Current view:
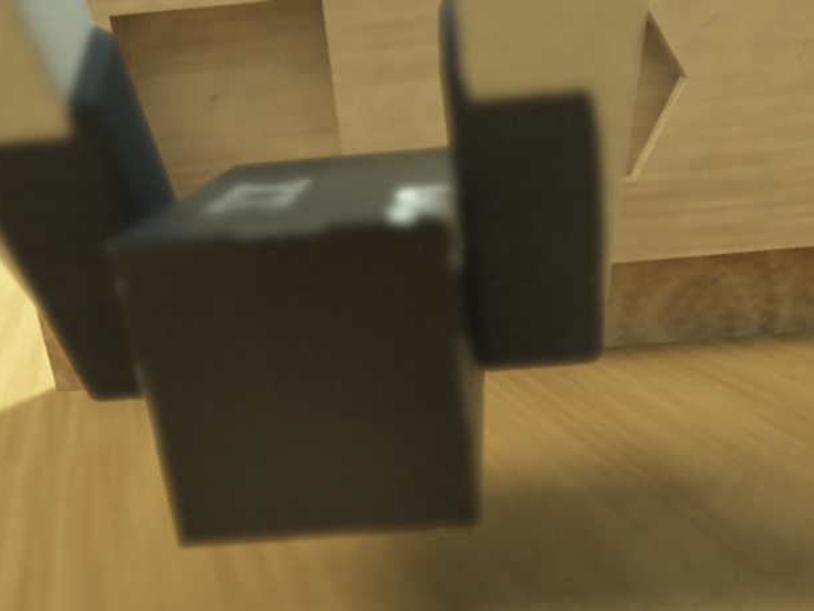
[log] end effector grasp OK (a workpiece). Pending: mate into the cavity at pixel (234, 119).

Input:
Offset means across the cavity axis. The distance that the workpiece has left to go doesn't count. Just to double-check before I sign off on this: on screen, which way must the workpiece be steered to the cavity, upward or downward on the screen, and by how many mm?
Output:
Upward, 8 mm
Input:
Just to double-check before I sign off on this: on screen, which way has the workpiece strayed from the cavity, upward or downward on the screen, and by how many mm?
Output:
Downward, 8 mm
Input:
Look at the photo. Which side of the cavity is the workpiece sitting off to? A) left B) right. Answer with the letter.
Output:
B
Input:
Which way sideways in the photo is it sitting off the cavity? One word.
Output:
right
